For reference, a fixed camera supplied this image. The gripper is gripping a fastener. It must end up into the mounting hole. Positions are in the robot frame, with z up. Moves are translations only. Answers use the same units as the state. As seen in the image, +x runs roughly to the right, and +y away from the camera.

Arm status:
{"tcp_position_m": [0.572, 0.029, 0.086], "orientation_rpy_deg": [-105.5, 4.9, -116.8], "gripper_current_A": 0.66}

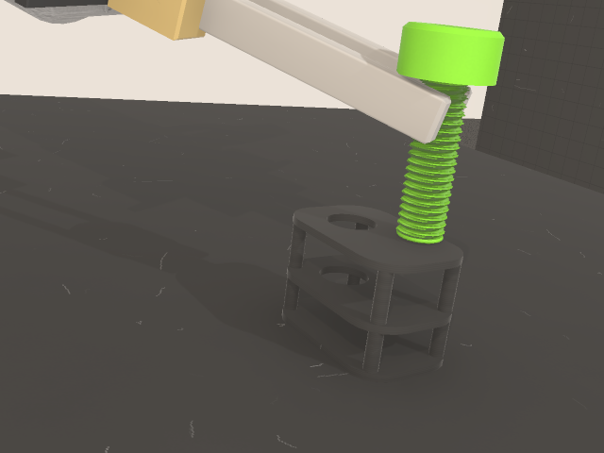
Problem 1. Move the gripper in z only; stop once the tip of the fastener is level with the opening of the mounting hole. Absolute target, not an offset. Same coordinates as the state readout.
[0.572, 0.029, 0.085]

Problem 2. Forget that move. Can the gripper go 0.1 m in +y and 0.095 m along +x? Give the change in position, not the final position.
[0.095, 0.100, 0.000]
